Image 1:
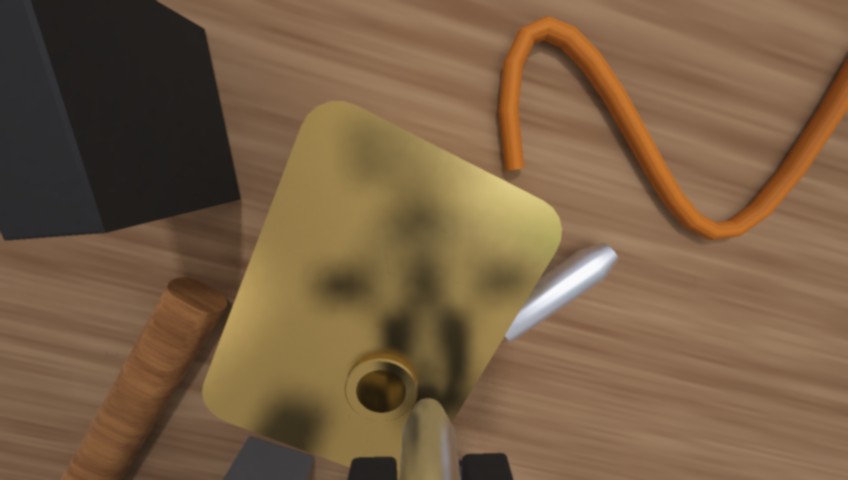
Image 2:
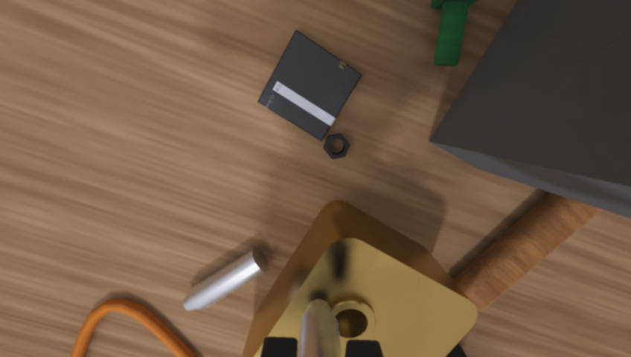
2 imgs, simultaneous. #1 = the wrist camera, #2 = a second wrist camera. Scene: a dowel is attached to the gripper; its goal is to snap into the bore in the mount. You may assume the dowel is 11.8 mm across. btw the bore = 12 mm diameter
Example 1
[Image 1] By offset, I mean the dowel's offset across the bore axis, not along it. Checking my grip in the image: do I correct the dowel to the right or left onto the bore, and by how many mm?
Left, 11.6 mm

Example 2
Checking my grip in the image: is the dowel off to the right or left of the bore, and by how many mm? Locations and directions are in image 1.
Right, 11.6 mm

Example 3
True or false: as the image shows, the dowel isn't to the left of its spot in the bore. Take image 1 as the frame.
True

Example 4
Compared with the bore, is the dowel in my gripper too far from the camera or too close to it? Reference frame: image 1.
It's too far from the camera.

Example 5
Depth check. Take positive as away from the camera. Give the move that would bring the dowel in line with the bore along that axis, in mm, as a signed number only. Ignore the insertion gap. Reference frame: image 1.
-4.7

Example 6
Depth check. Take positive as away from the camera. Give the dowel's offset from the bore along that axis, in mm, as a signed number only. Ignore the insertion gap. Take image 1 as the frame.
+4.7
